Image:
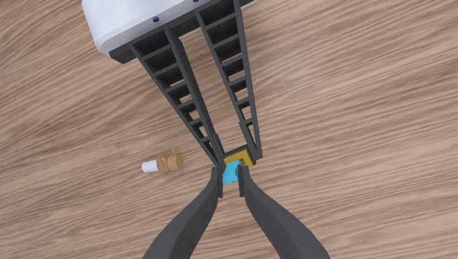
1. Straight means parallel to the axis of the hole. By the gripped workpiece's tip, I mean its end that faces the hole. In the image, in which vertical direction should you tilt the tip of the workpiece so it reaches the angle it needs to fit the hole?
Down
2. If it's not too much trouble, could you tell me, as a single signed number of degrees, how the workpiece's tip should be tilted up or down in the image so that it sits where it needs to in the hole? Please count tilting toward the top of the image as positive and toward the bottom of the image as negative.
-15°
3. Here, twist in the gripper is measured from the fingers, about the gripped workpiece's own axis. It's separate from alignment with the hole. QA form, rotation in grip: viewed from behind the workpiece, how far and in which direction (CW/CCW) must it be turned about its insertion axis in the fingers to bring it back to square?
24° CW
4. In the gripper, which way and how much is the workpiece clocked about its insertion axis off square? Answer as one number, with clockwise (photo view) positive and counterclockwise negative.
-24°
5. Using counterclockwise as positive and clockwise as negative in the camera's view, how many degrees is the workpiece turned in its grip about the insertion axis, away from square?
+24°
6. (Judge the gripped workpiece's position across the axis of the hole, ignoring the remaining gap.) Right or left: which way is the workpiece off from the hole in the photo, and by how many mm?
Left, 2.3 mm
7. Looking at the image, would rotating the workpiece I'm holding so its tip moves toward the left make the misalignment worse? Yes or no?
No
